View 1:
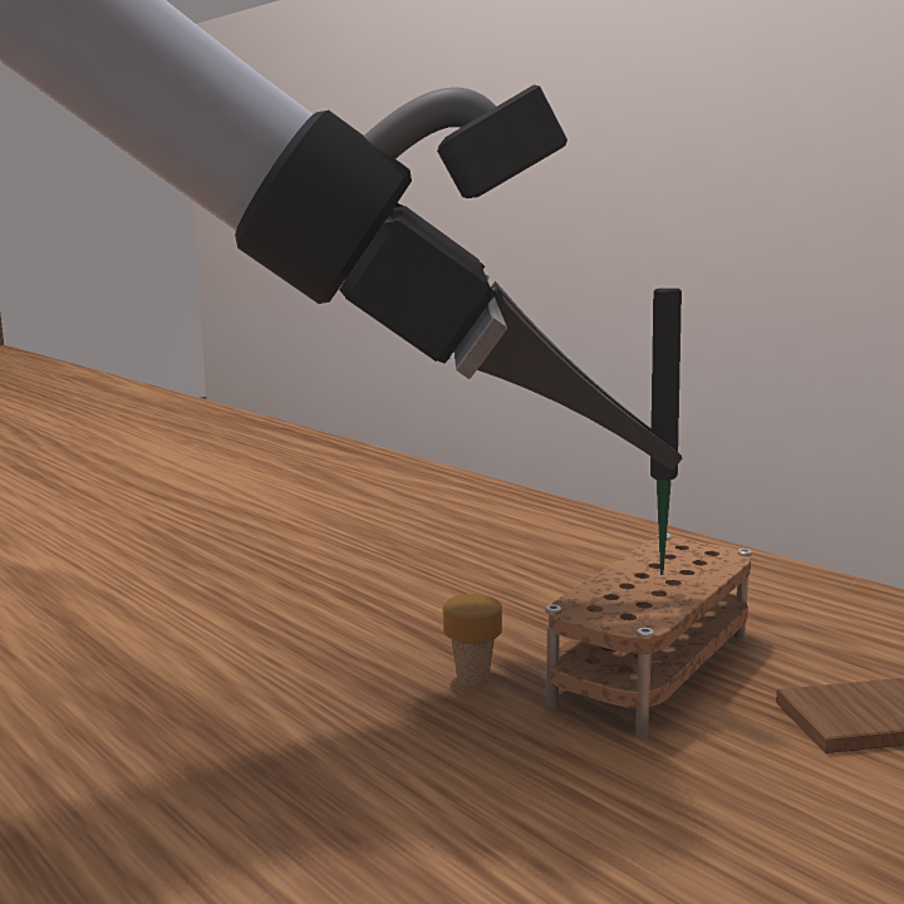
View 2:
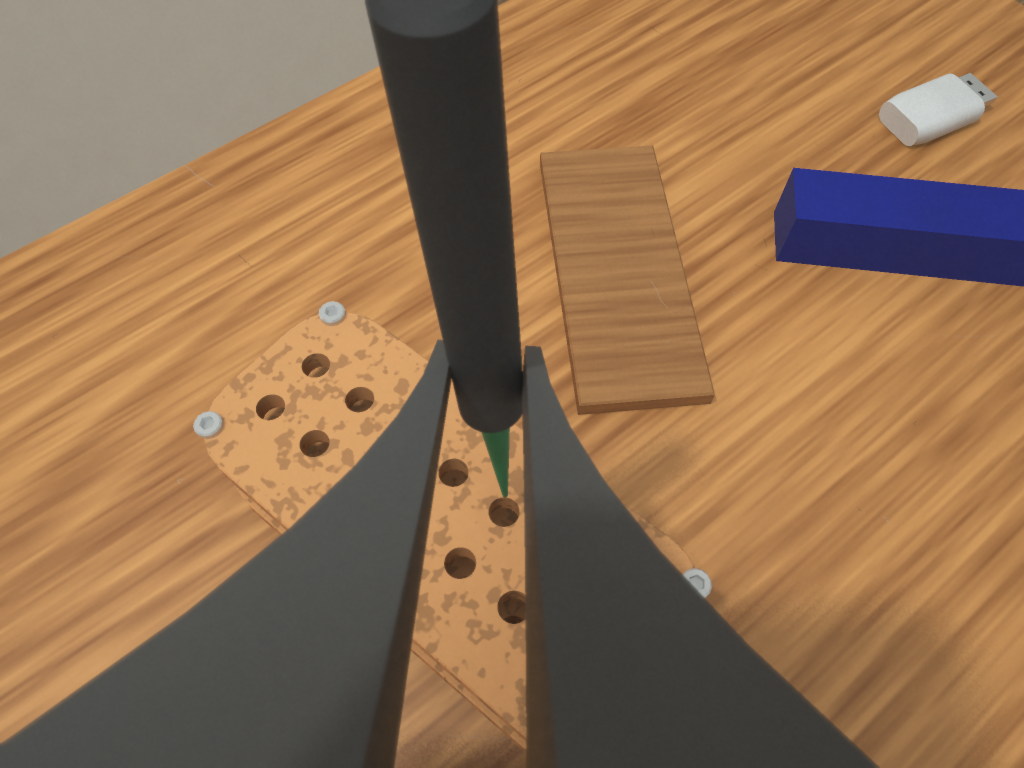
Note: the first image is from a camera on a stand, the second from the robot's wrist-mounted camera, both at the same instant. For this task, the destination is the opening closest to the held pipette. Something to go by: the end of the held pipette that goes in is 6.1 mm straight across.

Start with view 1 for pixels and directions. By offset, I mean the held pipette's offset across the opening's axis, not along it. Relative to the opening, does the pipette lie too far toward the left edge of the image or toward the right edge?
It lies too far toward the right edge.

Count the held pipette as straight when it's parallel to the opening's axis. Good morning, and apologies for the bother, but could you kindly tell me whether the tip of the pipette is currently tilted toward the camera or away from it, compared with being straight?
Toward
